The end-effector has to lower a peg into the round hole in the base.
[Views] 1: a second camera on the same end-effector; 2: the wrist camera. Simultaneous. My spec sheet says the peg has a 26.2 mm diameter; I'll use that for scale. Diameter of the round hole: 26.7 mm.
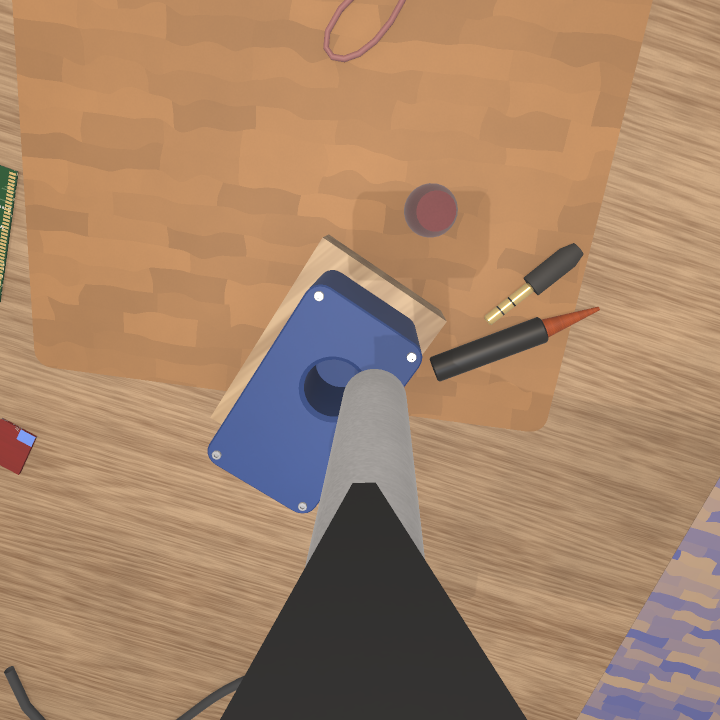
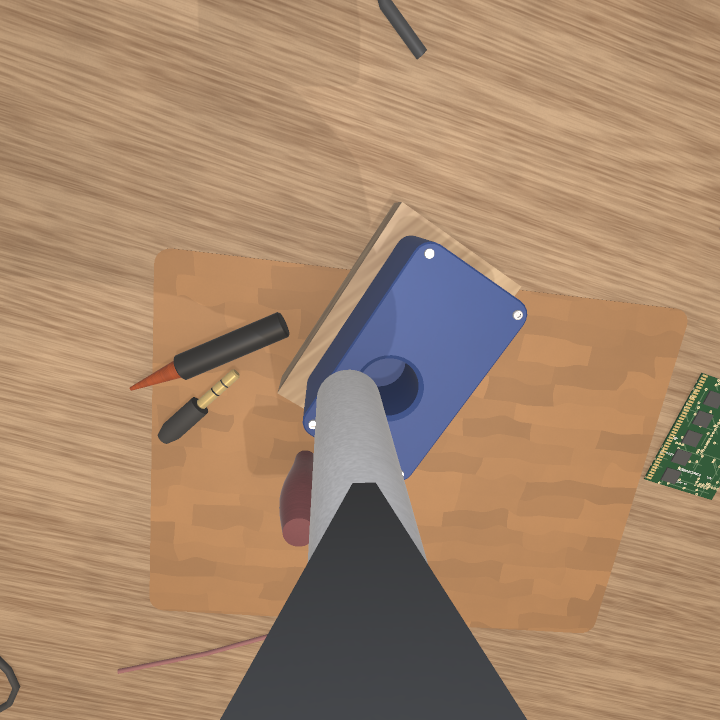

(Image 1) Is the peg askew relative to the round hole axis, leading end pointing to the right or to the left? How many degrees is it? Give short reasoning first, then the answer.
Leading end at [374, 399]
50 mm back along its center line: [371, 455]
If it were straight, that would be at [371, 455]
The difference has a component of 0.0 px to the left
At about 3.13 px/mm, that's 0.0 / 3.13 = 0.0 mm
Its rear end leans asin(0.0 / 50) = 0° that way
Answer: 0°

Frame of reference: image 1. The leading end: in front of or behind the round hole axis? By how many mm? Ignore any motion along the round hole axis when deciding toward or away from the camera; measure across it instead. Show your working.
Image 1: leading end at [374, 399], round hole at [333, 390]
Image 2: leading end at [348, 399], round hole at [389, 388]
Let g be the gap along the axis, d the offset away from image 1's camera, and s the offset to the right in image 1
s ≈ 17.8 mm
In image 1 it looks -1.0 mm out along the axis: 0.36 g + 0.93 d - 0.11 s = -1.0
In image 2 it looks -1.2 mm out along the axis: 0.36 g - 0.83 d - 0.44 s = -1.2
Solving: g = 11.0 mm, d = -3.2 mm
Answer: 3.2 mm in front
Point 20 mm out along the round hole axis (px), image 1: [328, 407]
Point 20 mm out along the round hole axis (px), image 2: [394, 405]
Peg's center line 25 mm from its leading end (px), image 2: [351, 424]
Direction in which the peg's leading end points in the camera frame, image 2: [-0.06, -0.28, 0.96]
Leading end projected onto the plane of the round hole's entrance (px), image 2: [347, 390]
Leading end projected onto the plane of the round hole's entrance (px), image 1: [375, 390]
